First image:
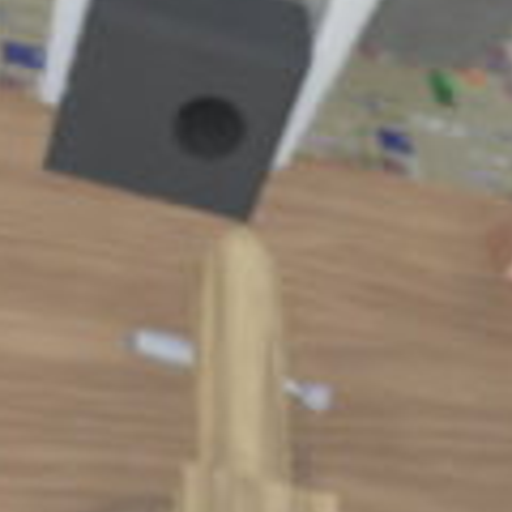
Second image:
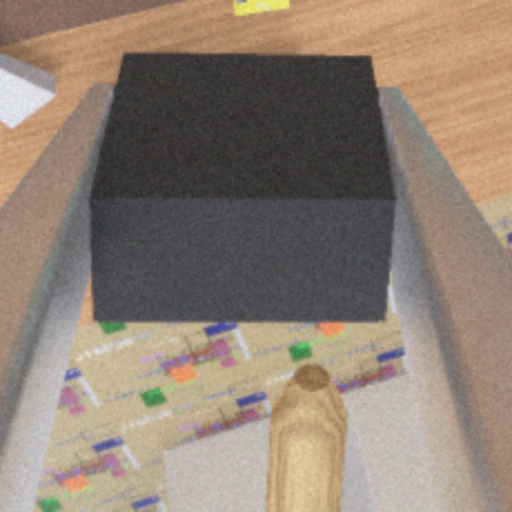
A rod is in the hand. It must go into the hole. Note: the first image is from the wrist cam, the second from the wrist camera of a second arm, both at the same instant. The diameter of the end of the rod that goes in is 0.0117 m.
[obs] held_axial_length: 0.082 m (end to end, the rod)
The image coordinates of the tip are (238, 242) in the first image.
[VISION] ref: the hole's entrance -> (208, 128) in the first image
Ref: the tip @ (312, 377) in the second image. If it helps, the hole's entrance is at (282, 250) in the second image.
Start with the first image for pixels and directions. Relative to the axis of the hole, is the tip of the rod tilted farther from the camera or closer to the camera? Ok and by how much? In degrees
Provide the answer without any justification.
1 degree farther
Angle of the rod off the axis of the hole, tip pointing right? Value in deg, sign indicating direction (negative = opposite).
0
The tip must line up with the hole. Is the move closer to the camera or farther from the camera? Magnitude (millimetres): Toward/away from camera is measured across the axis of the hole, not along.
3 mm closer
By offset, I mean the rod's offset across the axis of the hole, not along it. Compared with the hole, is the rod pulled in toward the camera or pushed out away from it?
Pushed out
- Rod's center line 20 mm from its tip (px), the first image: (238, 346)
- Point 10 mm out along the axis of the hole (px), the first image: (207, 165)
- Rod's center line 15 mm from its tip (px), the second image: (306, 455)
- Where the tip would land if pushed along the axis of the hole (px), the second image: (319, 243)
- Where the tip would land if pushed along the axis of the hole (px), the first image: (236, 143)
